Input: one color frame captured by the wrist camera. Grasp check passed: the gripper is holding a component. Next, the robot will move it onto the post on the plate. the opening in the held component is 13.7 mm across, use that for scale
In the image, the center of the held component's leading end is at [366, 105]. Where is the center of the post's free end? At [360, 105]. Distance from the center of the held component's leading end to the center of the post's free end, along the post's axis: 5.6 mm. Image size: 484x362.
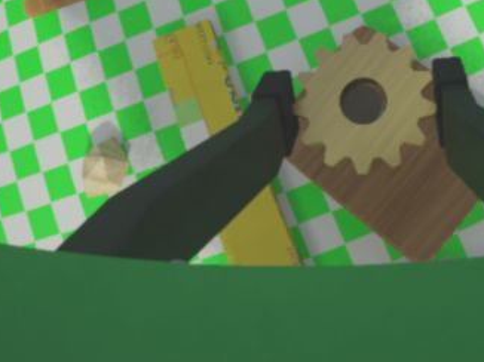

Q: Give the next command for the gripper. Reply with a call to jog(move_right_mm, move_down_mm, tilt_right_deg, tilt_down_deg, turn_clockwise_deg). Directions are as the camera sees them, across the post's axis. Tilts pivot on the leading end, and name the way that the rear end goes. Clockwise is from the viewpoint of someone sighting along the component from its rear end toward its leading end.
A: jog(-2.1, -1.5, 1, -5, 0)
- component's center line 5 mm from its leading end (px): [364, 103]
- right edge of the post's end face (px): [382, 104]
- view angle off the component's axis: 9 degrees
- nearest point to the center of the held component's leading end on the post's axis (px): [359, 101]
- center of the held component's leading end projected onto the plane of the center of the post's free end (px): [367, 109]
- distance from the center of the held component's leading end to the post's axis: 3 mm
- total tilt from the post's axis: 5 degrees
